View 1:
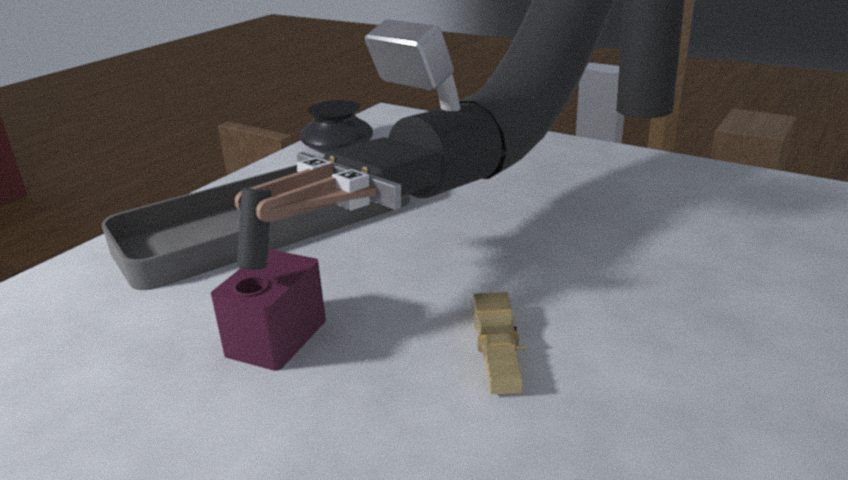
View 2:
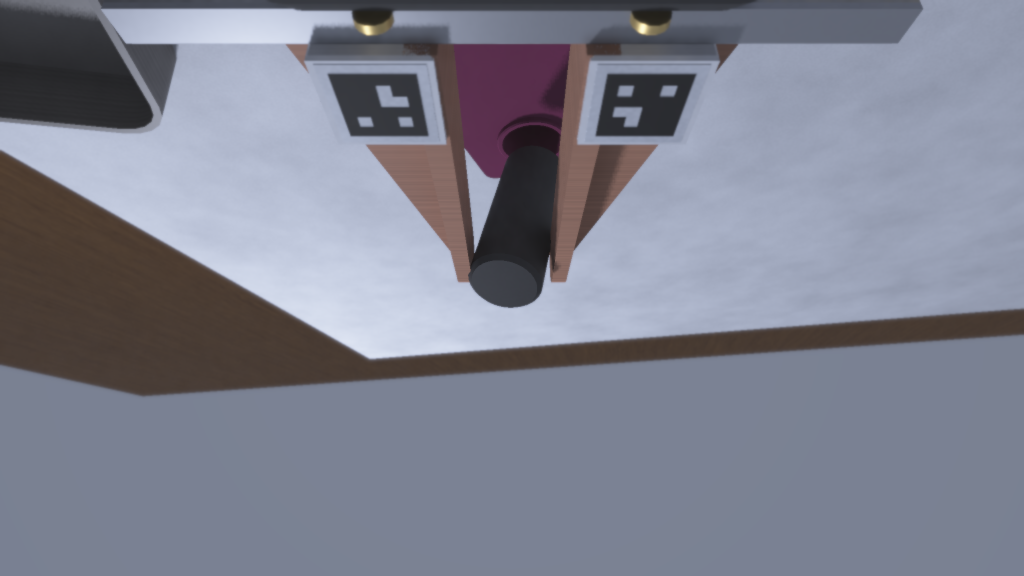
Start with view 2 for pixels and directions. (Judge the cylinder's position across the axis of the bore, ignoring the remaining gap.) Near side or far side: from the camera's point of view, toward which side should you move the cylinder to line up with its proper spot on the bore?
Far side
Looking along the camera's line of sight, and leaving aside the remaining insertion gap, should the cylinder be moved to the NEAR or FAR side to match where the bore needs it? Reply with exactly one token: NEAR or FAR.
FAR
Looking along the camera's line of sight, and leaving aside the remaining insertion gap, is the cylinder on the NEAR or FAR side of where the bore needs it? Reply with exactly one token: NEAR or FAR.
NEAR
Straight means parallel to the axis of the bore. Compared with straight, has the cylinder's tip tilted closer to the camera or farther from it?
Farther from the camera.
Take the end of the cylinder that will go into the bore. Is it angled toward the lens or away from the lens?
Away from the lens
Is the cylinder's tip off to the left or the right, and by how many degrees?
The right, 10°
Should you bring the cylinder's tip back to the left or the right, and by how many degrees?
The left, 10°
